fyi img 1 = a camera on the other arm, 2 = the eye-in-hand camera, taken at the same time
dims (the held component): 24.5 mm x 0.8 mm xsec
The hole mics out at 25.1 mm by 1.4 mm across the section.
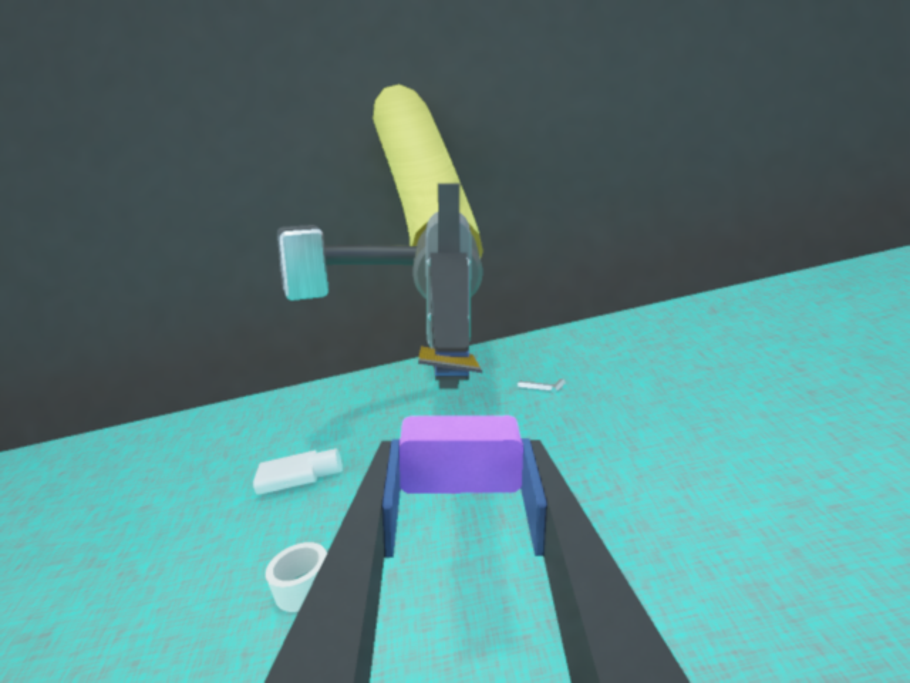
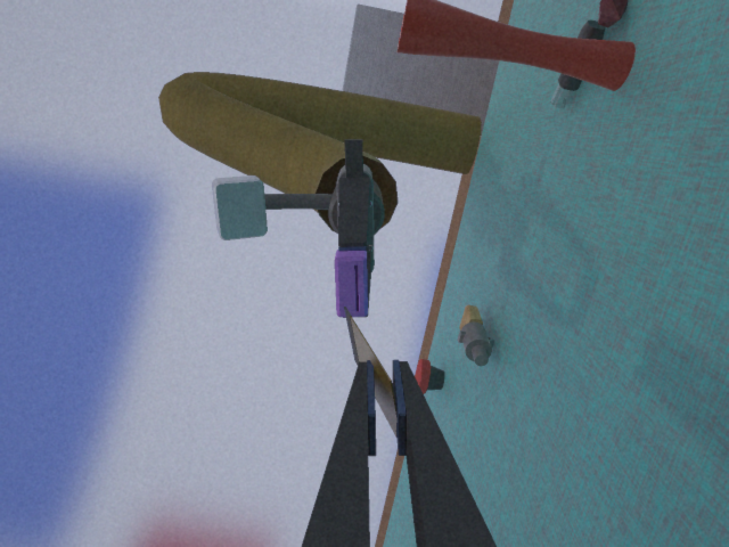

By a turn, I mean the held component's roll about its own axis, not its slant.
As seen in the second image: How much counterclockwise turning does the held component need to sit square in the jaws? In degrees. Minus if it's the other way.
-9

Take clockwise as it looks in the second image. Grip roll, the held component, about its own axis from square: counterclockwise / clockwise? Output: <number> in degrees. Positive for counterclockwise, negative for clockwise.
9
